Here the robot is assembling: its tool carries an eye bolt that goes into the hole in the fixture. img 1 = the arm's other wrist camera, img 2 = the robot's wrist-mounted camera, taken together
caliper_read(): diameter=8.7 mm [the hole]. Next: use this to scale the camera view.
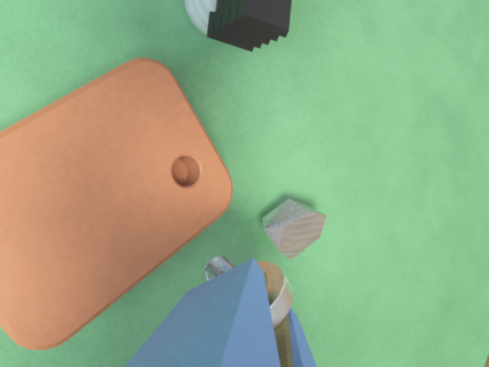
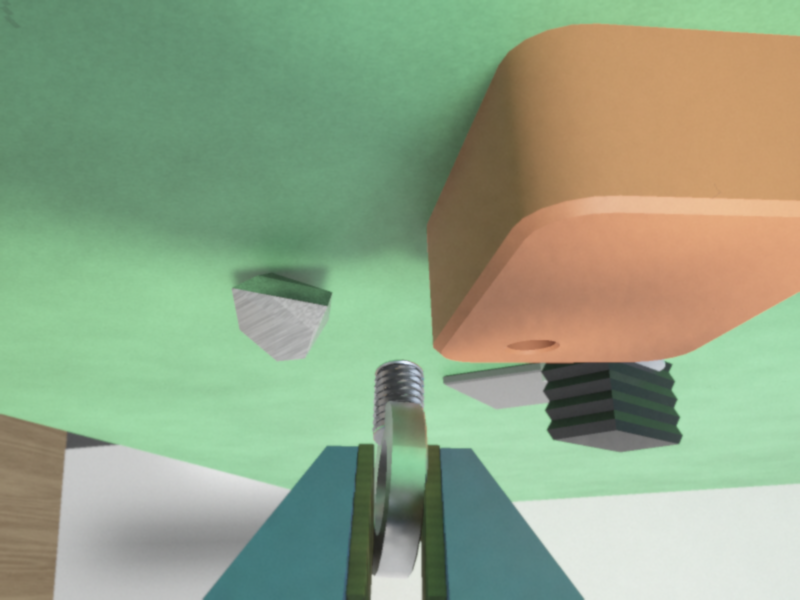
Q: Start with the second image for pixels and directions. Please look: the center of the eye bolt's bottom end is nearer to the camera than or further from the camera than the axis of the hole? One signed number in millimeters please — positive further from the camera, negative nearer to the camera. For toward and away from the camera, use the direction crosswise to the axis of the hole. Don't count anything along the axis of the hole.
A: -15.9
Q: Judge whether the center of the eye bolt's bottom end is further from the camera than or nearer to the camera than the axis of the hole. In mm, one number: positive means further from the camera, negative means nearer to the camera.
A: -15.9
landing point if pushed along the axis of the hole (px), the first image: (205, 266)
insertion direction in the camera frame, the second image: [-0.04, -0.95, 0.32]
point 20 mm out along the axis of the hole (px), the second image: (542, 461)
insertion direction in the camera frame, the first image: [-0.55, 0.03, 0.84]
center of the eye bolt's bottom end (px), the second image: (399, 372)
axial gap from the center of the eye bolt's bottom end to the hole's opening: 6.9 mm
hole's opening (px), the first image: (187, 171)
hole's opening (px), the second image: (531, 347)
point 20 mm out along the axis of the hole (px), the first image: (224, 167)
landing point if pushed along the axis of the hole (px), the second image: (397, 330)
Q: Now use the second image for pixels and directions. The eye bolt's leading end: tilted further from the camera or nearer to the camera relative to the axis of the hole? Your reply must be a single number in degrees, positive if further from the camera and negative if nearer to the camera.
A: 21
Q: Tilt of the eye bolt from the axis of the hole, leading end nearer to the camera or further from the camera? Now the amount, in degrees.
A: further, 21°
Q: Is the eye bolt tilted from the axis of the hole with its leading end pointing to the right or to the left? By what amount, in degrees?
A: right, 1°
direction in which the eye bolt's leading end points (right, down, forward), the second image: [0.01, -0.78, 0.63]
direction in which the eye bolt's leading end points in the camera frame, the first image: [-0.33, -0.24, 0.91]
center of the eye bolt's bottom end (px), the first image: (217, 269)
